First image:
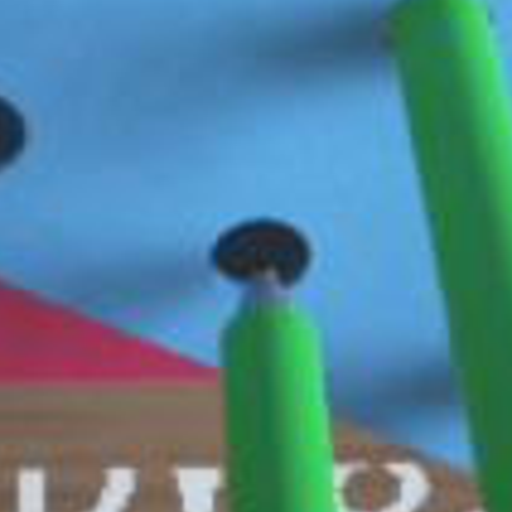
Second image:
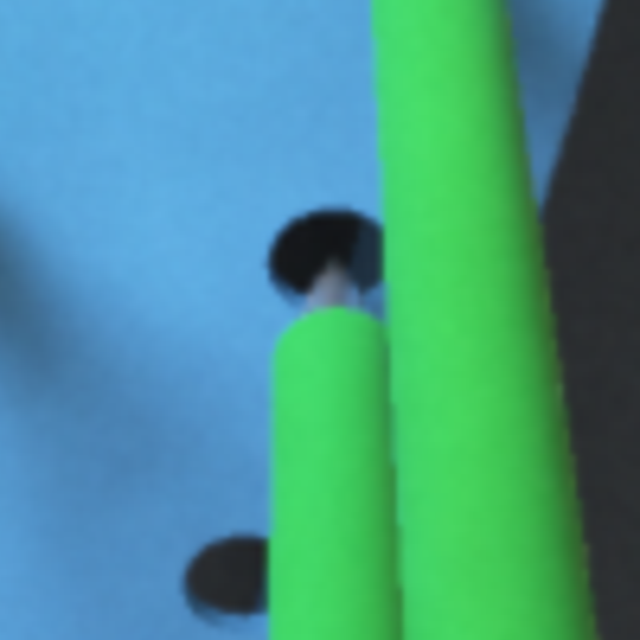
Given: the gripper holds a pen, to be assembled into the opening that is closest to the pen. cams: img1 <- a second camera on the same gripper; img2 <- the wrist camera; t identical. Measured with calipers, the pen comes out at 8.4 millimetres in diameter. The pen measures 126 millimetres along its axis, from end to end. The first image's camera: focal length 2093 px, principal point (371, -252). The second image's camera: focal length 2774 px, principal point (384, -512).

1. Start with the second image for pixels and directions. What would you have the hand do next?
It's lined up and straight, so guide it straight in.
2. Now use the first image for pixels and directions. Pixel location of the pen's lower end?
(260, 260)
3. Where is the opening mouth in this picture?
(260, 258)
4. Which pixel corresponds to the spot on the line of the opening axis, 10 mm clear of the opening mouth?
(267, 337)
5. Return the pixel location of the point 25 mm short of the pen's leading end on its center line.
(279, 474)
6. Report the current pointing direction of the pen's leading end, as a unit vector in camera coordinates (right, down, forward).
[-0.11, -0.45, 0.89]
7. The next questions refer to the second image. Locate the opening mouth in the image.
(332, 262)
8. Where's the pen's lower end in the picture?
(334, 262)
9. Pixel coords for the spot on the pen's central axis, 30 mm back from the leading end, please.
(341, 583)
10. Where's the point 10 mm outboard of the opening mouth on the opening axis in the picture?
(334, 358)
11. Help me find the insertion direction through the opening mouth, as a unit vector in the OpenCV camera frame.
[-0.03, -0.36, 0.93]
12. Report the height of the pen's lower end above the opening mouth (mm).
0 mm
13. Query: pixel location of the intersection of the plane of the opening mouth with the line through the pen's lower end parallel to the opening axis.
(334, 261)
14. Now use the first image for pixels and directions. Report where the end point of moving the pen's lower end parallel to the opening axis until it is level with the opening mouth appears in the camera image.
(260, 259)
